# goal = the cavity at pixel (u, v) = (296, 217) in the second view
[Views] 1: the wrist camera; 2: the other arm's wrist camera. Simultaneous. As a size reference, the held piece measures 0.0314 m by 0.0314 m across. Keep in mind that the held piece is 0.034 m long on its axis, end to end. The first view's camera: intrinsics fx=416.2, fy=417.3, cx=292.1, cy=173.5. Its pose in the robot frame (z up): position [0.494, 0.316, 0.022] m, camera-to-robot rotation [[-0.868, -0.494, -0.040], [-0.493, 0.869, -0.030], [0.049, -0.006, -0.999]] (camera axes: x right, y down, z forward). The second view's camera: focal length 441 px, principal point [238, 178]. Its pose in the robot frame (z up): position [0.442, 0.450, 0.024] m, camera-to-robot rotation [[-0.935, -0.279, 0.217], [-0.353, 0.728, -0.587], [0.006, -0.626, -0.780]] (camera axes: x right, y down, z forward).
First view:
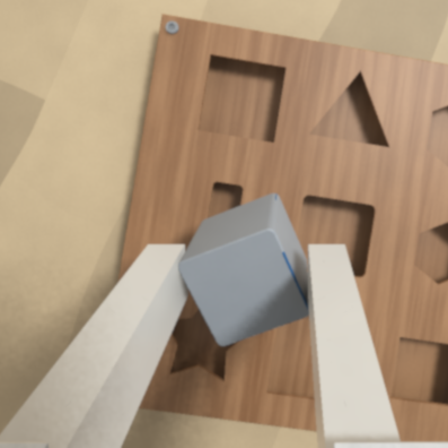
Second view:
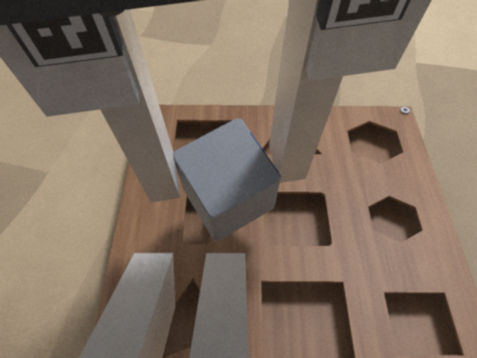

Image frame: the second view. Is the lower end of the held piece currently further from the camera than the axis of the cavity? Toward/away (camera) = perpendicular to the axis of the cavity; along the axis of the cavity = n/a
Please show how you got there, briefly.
Leading end at [228, 196], cavity at [296, 217]
Gap along the axis ≈ 23.0 mm
Pushed straight in, it lands at [228, 224]
Its miss has a component of 12.9 px nearer to the camera
Scale that way ≈ 1.7 px/mm
Offset = 12.9 / 1.7 = 7.6 mm
=> no
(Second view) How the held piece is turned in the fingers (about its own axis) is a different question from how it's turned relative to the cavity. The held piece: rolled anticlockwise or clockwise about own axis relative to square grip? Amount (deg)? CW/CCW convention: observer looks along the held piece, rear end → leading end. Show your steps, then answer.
Across its leading end, its midline runs from [198, 213] to [256, 180]
Square in the fingers, that would run from [194, 201] to [261, 191]
So it's rolled about 22° anticlockwise
=> 22 degrees anticlockwise
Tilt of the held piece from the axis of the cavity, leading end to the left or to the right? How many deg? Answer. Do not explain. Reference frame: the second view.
1 degree left
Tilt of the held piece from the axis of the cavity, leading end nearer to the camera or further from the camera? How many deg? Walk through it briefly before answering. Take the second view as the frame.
If it were straight, the held piece would be seen about 37° from end-on
It's seen about 21° from end-on
Its rear end leans 37 - 21 = 16° nearer to the camera, so its leading end points further from the camera
=> 16 degrees further
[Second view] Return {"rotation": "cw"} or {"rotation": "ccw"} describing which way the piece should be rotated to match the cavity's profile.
{"rotation": "cw"}
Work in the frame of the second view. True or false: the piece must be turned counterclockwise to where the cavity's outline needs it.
False
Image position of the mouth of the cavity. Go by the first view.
[334, 236]
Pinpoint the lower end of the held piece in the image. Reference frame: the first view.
[254, 242]
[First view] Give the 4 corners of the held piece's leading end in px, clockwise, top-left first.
[200, 221], [276, 192], [307, 262], [234, 289]
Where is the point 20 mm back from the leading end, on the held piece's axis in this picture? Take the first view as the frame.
[249, 268]
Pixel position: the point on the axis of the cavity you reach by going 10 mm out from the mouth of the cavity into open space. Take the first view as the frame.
[338, 239]
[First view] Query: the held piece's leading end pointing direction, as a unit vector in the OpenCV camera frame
[0.00, -0.27, 0.96]
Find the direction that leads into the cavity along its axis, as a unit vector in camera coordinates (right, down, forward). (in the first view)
[-0.05, 0.01, 1.00]
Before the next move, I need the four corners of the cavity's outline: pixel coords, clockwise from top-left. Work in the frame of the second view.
[262, 191], [324, 191], [332, 246], [265, 245]
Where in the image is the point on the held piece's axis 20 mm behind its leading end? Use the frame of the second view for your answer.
[227, 179]
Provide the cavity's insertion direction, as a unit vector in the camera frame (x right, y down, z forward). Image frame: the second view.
[-0.01, 0.63, 0.78]
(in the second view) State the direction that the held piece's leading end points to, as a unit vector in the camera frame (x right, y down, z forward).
[0.00, 0.39, 0.92]
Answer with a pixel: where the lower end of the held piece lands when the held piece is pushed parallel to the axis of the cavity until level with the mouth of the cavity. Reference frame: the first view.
[256, 234]
